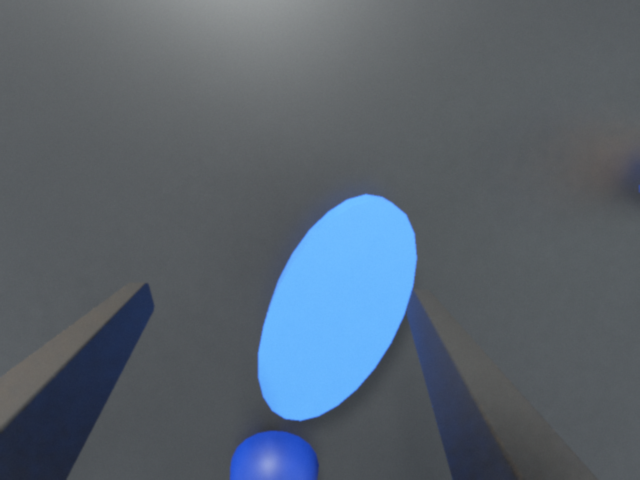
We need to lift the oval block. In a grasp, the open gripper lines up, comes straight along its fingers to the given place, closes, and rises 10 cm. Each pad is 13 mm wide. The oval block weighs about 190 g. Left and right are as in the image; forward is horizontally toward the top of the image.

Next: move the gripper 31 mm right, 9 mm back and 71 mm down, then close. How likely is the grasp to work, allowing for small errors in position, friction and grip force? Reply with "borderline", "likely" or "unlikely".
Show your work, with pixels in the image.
Open fingertips: (265, 257) and (425, 262)
Their height above the table: 11 mm
Way in: clear.
The fingers overlap it by 17 mm from their tips.
Width at the pads: 73 mm
Once gripped, the pads press on it about 15° from head-on.
Weight: about 190 g
Center of mass: (332, 309)
The pads can hold that.
Answer: likely
